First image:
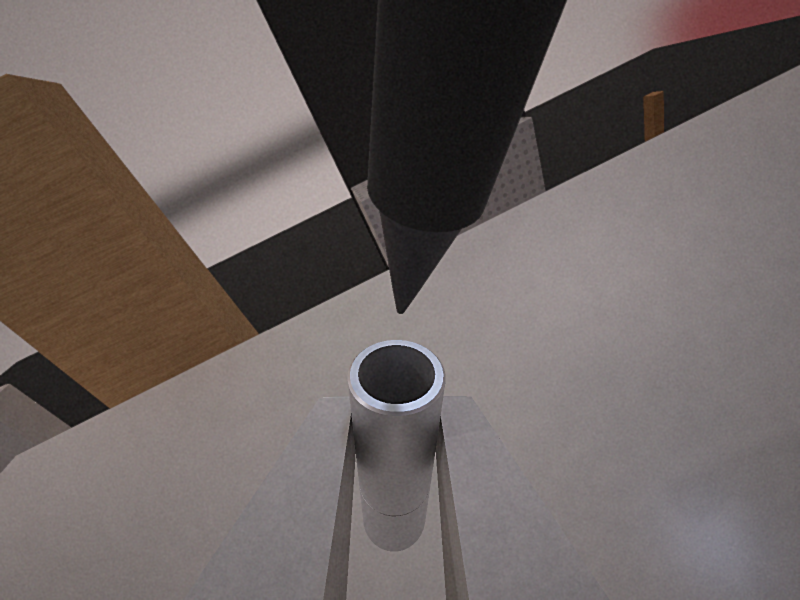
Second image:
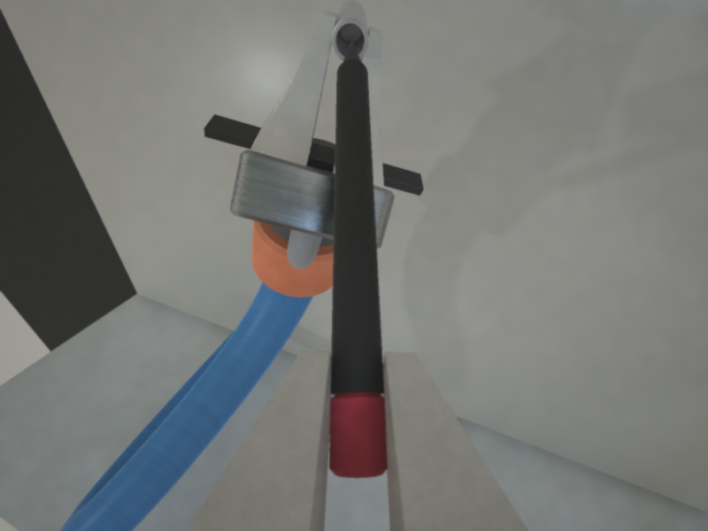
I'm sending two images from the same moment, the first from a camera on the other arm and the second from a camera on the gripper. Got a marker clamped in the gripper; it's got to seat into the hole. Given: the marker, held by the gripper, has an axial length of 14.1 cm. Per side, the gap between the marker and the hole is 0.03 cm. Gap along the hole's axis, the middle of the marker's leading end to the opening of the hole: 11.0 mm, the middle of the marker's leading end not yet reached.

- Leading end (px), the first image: [400, 310]
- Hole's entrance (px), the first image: [396, 372]
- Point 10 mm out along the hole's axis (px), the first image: [397, 323]
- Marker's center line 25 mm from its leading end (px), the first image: [437, 141]
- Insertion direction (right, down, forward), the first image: [-0.02, 0.80, 0.60]
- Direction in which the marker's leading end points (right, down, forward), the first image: [-0.12, 0.60, 0.79]
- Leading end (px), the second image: [351, 43]
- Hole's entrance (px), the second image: [350, 41]
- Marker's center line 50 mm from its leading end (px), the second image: [353, 134]
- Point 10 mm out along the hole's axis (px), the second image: [349, 46]
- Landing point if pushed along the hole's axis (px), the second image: [352, 37]
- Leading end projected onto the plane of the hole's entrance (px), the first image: [399, 364]
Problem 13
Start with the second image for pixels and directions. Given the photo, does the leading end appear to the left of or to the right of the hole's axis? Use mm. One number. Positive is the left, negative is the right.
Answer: -0.8
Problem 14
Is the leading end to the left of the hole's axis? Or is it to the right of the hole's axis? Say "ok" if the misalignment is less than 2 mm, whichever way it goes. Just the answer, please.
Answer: ok
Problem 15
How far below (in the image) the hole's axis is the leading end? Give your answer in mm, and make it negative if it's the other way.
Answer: -1.4
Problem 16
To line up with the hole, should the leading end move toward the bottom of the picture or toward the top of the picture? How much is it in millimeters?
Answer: Down, 1.4 mm
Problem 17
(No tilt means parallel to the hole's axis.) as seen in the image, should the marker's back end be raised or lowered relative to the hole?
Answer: it should be raised.
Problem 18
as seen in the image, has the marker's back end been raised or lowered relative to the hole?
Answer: it's been lowered.
